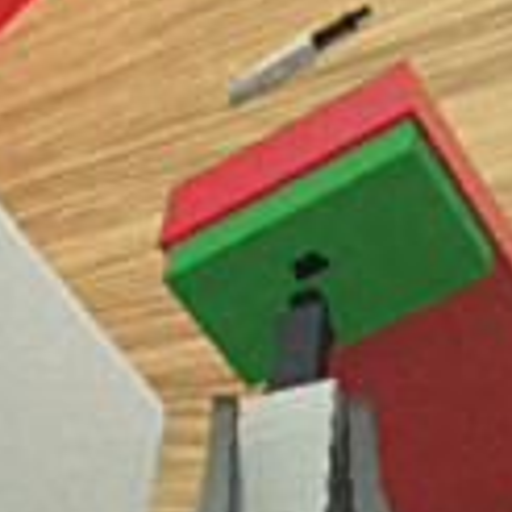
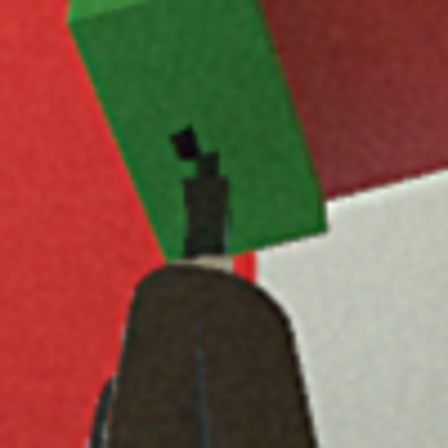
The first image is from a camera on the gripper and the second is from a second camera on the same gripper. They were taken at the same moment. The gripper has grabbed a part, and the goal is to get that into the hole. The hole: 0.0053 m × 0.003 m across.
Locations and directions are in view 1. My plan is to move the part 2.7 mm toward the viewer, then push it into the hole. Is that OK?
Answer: No. Turn the part 13° anticlockwise, as seen from its rear end. Then make that move, and slide it straight in.
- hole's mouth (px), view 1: (309, 265)
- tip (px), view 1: (307, 296)
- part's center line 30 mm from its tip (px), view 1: (291, 457)
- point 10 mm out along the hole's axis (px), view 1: (307, 311)
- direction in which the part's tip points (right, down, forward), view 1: [0.03, -0.40, 0.92]
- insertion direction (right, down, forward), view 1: [0.00, -0.40, 0.92]
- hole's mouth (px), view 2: (186, 145)
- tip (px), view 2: (208, 166)
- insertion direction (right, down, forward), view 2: [-0.02, -0.43, 0.90]
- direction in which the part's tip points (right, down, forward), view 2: [-0.01, -0.46, 0.89]
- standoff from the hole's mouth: 2.9 mm
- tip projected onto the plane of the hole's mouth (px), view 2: (208, 152)
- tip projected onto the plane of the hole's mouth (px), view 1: (307, 283)
